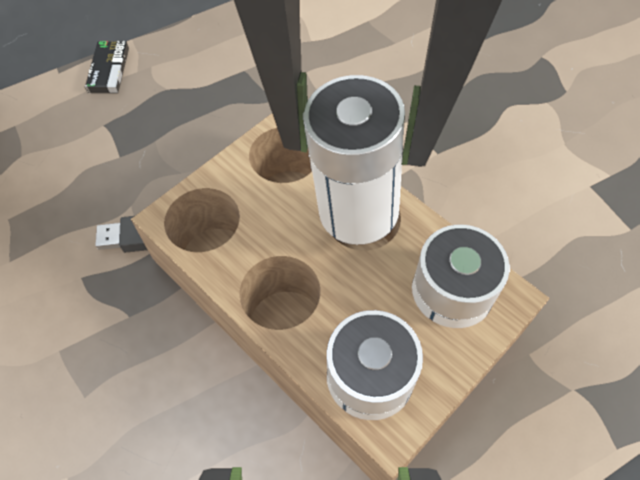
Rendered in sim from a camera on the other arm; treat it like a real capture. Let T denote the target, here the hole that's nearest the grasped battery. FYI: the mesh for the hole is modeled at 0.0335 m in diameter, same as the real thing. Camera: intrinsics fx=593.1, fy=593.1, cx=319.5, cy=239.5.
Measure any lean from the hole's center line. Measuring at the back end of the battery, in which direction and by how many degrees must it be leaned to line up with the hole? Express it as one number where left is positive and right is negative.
-3.7°

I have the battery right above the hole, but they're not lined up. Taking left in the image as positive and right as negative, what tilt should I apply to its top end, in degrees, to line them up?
-3.7°

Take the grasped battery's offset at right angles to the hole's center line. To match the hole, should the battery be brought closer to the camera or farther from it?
Farther

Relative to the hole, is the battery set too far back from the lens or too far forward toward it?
Too far forward toward the lens, 5.4 mm.

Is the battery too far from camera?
No

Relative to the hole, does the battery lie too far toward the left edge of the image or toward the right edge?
It lies too far toward the left edge.

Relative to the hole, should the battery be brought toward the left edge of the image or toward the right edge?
It should be brought toward the right edge.

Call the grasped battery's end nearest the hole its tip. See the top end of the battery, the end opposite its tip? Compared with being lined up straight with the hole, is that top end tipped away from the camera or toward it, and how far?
Toward the camera, 1.9 degrees.
